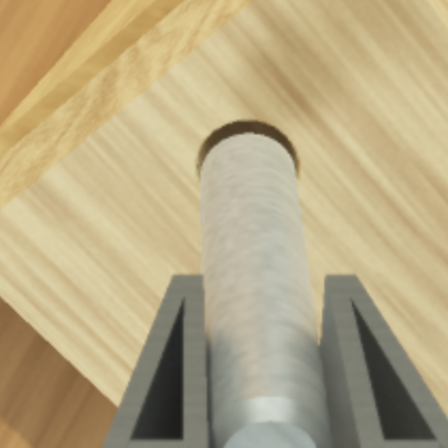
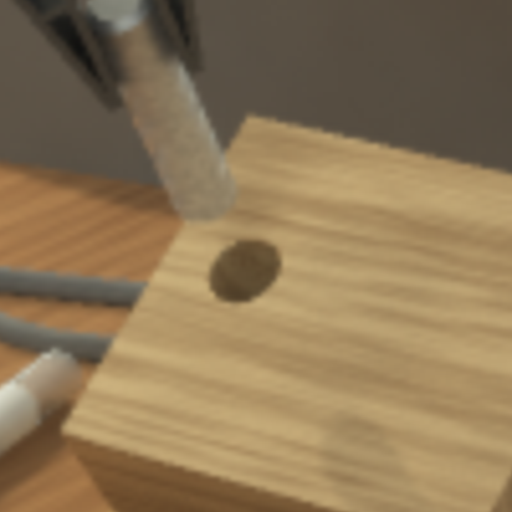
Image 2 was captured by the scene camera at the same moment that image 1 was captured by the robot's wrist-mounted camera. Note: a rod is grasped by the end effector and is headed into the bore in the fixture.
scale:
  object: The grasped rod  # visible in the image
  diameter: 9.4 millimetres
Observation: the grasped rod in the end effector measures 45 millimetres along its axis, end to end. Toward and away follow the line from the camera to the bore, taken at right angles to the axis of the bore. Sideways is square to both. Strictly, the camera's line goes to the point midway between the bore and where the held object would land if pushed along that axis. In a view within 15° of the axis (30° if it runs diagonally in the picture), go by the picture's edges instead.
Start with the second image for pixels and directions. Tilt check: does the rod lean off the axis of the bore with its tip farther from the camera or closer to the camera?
farther

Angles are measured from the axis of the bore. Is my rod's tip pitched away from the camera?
Yes.

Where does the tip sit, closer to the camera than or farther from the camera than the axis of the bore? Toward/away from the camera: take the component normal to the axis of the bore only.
farther

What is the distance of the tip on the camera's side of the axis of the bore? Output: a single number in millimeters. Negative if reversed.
-5

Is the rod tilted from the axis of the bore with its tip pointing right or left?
left

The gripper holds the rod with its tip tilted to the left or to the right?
The tip is tilted to the left.
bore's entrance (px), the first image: [247, 169]
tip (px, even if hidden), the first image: [247, 171]
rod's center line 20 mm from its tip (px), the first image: [255, 276]
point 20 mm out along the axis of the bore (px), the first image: [238, 258]
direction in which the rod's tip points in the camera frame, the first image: [0.00, -0.60, 0.80]
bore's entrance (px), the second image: [243, 270]
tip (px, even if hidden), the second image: [208, 202]
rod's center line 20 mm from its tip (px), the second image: [169, 116]
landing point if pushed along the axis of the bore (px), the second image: [235, 247]
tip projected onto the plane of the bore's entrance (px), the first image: [251, 127]

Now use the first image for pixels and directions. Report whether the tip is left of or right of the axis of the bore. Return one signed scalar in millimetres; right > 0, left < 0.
0
